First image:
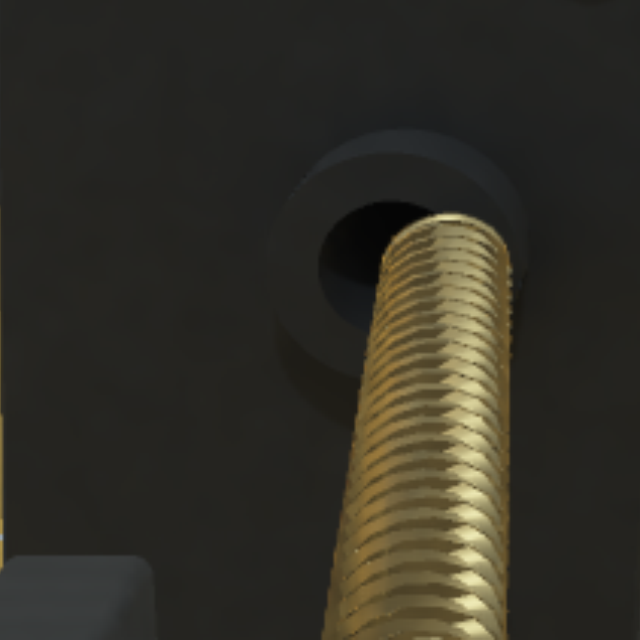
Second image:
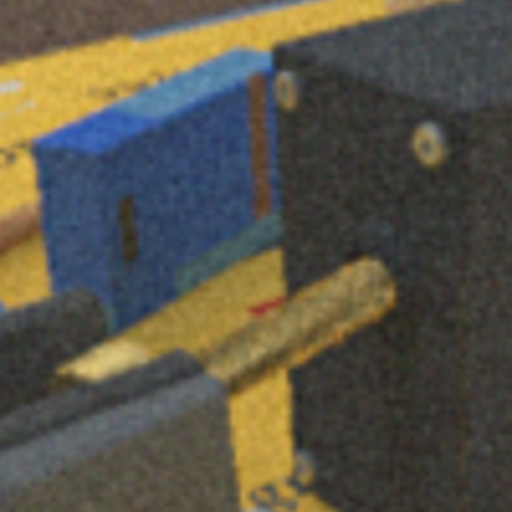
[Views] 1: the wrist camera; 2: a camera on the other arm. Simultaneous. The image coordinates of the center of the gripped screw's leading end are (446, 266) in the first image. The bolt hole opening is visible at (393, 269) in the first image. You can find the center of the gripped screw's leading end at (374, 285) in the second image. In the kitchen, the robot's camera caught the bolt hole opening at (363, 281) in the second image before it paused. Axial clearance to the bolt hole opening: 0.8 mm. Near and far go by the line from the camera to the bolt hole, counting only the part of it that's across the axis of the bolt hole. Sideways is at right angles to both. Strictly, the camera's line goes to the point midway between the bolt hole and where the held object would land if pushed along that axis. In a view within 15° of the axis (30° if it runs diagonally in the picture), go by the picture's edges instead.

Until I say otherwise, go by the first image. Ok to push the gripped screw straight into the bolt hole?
No. Swing the gripped screw's tail end 11° to the left, pivoting on its leading end. Move the gripped screw 3 mm to the left and 2 mm further from the camera. Then slide it straight in.
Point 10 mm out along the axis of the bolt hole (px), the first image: (347, 355)
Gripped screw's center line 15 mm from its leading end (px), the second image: (296, 329)
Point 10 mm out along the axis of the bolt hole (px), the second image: (304, 301)
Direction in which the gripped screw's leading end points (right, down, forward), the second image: [0.75, -0.39, 0.54]
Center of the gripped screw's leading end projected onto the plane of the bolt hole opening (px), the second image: (379, 283)
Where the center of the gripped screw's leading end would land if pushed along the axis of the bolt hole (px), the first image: (449, 259)
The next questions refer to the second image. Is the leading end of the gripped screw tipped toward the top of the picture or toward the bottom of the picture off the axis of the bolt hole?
Up
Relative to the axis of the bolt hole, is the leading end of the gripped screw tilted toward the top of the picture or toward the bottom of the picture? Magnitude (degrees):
8° up
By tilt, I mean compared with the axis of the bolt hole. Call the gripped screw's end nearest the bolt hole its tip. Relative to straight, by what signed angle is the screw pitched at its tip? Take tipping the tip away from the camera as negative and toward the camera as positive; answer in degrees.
-7°
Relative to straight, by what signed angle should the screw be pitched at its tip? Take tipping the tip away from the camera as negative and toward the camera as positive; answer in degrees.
+7°
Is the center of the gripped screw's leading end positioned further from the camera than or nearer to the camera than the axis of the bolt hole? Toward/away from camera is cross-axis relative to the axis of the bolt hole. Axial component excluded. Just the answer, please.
Nearer
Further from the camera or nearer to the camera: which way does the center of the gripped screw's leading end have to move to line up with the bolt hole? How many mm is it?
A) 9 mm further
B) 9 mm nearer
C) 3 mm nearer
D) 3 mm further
D
